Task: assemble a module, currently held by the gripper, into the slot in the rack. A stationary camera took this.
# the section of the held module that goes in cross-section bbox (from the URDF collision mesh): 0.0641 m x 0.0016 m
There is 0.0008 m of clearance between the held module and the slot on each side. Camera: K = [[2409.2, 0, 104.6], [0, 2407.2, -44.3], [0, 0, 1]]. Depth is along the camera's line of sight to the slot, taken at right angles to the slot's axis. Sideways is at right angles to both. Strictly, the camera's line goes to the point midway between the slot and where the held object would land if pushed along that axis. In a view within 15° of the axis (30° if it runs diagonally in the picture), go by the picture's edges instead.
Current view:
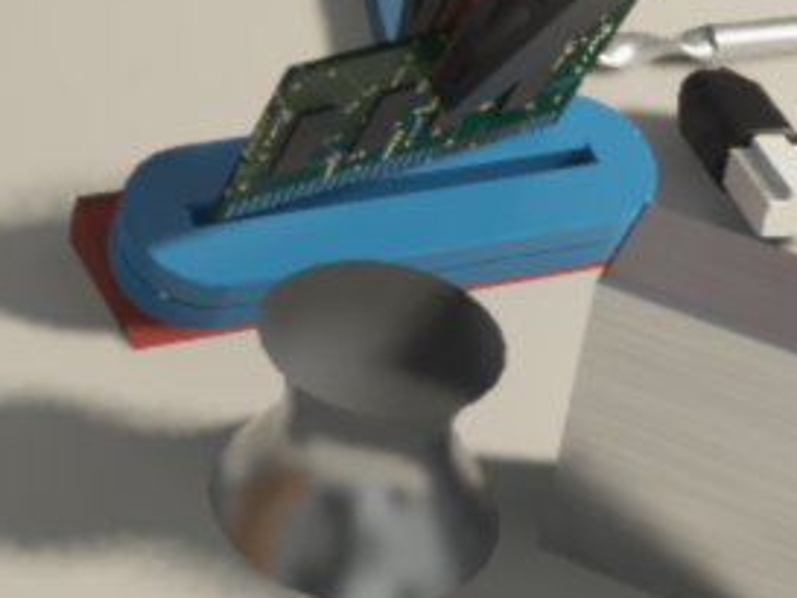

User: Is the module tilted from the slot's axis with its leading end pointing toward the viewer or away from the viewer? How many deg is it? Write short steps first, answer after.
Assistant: If it were straight, the module would be seen about 41° from end-on
It's seen about 45° from end-on
Its tail end leans 45 - 41 = 4° away from the viewer, so its leading end points toward the viewer
Answer: Toward, 4°

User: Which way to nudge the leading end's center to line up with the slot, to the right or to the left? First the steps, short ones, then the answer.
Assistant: Leading end at [389, 167], slot at [397, 183]
Gap along the axis ≈ 4.5 mm
Pushed straight in, it lands at [381, 186]
Its miss has a component of 13.8 px to the left
Scale that way ≈ 6.85 px/mm
Offset = 13.8 / 6.85 = 2.0 mm
Answer: Right

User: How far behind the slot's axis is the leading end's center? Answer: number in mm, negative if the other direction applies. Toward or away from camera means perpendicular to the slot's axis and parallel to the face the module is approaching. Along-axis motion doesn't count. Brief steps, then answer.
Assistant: Leading end at [389, 167], slot at [397, 183]
Gap along the axis ≈ 4.5 mm
Pushed straight in, it lands at [381, 186]
Its miss has a component of 9.5 px toward the viewer
Scale that way ≈ 5.15 px/mm
Offset = 9.5 / 5.15 = 1.8 mm
Answer: -1.8

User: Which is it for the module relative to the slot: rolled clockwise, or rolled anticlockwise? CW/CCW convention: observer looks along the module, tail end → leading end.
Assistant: Anticlockwise
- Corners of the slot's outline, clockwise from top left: [189, 206], [586, 144], [594, 161], [196, 224]
